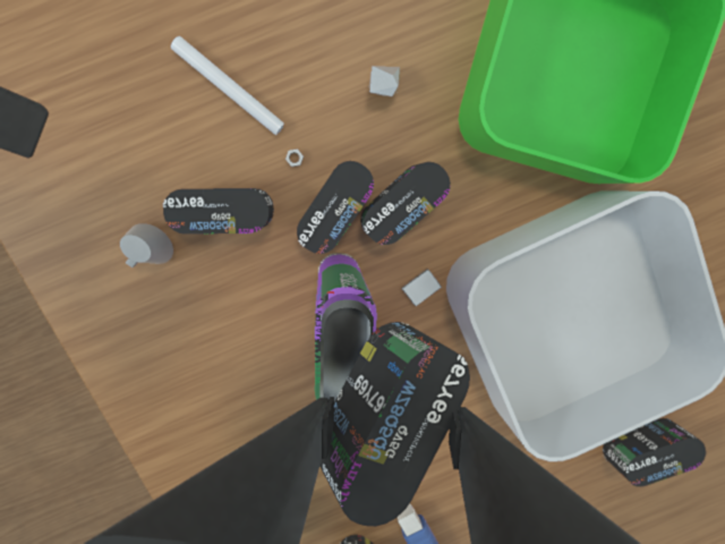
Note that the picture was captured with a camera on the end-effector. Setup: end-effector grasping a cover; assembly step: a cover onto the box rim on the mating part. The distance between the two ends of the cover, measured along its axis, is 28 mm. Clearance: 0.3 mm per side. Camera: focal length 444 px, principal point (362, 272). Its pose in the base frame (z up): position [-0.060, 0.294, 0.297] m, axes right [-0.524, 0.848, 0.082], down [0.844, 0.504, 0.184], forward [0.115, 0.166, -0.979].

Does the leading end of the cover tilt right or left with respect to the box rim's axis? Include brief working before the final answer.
Leading end at (371, 398)
20 mm back along its center line: (396, 424)
If it were straight, that would be at (377, 427)
The difference has a component of 18.5 px right
At about 3.08 px/mm, that's 18.5 / 3.08 = 6.0 mm
Its back end leans asin(6.0 / 20) = 17° that way, so its leading end points left
Final answer: Left

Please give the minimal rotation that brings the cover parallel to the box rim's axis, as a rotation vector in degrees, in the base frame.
[15, 9, 0]

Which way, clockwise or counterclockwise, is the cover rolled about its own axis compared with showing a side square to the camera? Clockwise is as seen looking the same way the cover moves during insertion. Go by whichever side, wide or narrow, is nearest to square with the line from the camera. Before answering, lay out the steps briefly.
Across its leading end, its midline runs from (332, 471) to (410, 325)
Square to the camera, that would run from (310, 459) to (428, 340)
So it's rolled about 20° counterclockwise
Final answer: Counterclockwise

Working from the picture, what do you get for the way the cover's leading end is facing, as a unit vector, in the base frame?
[0.16, -0.26, -0.95]

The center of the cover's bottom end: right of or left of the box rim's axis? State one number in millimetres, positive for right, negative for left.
7.5

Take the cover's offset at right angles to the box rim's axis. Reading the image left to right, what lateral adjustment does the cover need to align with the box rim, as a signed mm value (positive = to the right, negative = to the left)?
-7.5 mm

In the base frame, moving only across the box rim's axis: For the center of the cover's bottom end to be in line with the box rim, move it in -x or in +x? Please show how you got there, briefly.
Move right ≈ -7.5 mm, along [-0.65, 0.76, 0.00]
Move away from the camera ≈ -3.4 mm, along [0.76, 0.65, 0.00]
x: -7.5 × -0.65 + -3.4 × 0.76 = 2.3 mm
Final answer: +x

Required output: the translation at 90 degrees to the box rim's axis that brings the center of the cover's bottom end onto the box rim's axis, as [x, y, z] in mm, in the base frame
[2.3, -7.9, 0.0]

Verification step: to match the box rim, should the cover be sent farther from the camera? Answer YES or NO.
NO

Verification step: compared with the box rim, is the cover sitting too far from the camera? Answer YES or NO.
YES

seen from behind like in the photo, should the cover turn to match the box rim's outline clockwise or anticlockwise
anticlockwise

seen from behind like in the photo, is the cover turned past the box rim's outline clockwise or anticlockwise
clockwise

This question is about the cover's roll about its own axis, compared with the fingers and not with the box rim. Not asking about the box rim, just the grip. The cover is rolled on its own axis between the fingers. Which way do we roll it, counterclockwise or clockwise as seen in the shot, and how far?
Counterclockwise, 29°

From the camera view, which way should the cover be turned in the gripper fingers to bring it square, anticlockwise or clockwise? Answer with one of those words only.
anticlockwise

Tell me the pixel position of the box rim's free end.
(346, 363)

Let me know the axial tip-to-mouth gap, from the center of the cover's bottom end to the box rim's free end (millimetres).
28.2 mm

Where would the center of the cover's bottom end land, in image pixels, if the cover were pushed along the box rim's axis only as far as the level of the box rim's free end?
(364, 367)

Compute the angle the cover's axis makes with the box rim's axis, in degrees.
18 deg
